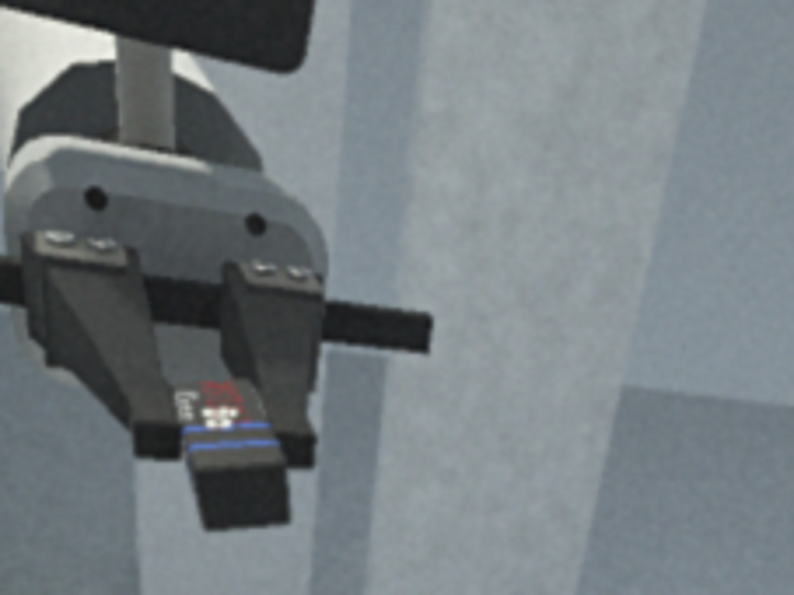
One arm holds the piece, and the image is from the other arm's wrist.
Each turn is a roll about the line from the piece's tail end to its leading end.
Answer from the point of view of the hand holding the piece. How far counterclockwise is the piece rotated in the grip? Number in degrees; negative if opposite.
-8
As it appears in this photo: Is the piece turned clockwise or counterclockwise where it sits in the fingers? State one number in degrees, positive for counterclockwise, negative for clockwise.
8
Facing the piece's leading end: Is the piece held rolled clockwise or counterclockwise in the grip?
counterclockwise
